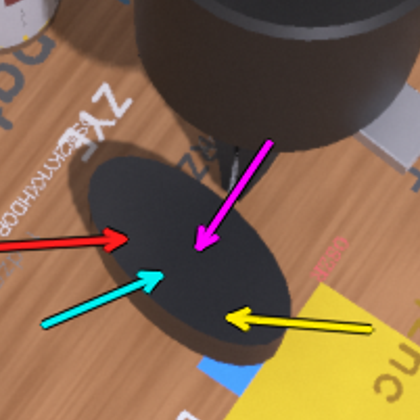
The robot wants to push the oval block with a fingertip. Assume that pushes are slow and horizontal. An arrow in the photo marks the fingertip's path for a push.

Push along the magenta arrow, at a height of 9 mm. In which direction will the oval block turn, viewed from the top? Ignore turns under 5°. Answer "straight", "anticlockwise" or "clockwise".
straight
